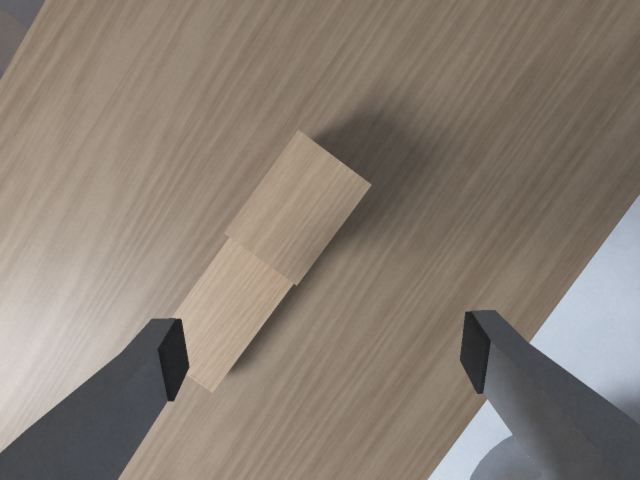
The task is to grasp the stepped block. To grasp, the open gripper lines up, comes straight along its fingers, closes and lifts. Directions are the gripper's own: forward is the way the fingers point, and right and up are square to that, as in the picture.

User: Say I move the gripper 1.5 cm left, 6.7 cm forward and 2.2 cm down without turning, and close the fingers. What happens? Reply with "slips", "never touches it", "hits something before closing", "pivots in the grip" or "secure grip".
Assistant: hits something before closing

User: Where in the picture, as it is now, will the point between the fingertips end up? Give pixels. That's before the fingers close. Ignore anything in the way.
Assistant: [293, 301]
